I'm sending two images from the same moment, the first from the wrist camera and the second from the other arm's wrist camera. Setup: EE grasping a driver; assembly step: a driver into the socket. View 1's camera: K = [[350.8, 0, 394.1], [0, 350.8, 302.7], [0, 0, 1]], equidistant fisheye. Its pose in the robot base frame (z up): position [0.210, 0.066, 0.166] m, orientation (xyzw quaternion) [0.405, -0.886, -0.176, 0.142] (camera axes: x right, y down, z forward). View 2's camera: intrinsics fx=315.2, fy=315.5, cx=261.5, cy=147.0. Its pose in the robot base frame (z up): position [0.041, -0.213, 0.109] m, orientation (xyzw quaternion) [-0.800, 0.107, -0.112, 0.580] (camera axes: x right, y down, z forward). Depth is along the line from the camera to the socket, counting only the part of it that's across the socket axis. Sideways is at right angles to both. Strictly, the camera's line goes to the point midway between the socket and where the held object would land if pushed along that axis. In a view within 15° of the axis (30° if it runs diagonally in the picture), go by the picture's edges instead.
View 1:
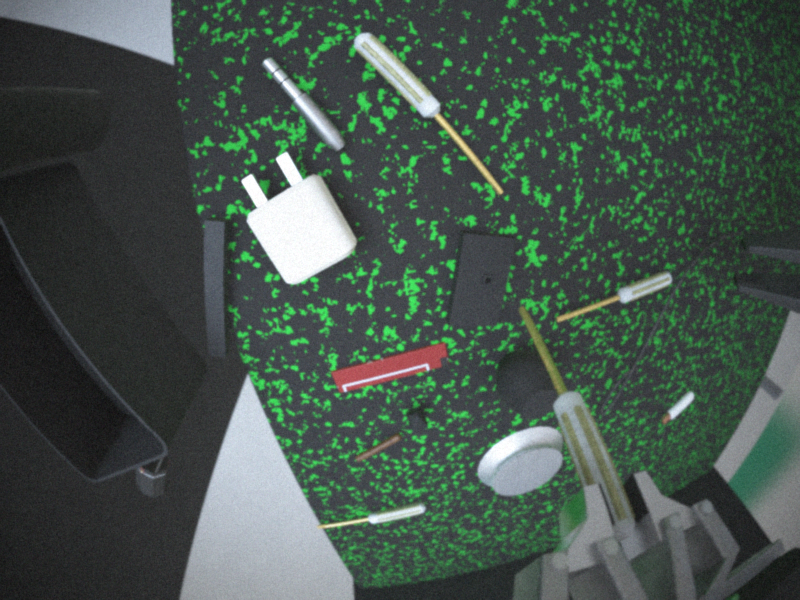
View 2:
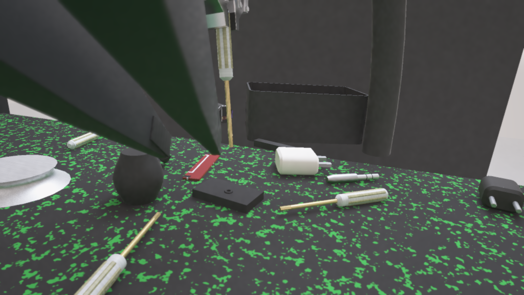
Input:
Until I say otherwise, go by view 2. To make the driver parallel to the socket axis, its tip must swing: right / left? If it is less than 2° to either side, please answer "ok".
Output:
left
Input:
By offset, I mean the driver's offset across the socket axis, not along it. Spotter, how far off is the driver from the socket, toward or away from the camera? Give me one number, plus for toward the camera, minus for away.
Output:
+2.8 mm
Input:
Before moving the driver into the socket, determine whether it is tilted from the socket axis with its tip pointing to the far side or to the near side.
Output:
near side
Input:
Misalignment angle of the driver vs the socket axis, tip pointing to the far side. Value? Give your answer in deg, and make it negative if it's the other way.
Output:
-8.6
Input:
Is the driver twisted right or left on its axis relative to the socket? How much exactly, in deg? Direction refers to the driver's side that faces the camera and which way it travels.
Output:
Unclear from this view: somewhere between 3.0° left and 39.0° right. A closer look or another angle would help.
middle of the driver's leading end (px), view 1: [521, 309]
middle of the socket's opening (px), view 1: [488, 280]
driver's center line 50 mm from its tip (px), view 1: [557, 380]
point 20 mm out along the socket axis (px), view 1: [500, 294]
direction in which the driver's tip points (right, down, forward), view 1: [-0.02, -0.56, 0.83]
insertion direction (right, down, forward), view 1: [-0.11, -0.43, 0.90]
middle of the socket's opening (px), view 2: [228, 190]
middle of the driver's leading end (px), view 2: [231, 147]
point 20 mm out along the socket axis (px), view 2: [229, 171]
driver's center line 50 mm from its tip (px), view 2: [227, 90]
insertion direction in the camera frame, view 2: [-0.06, 0.95, 0.30]
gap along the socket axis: 44.3 mm
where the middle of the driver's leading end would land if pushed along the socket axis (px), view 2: [229, 191]
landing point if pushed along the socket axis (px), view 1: [491, 277]
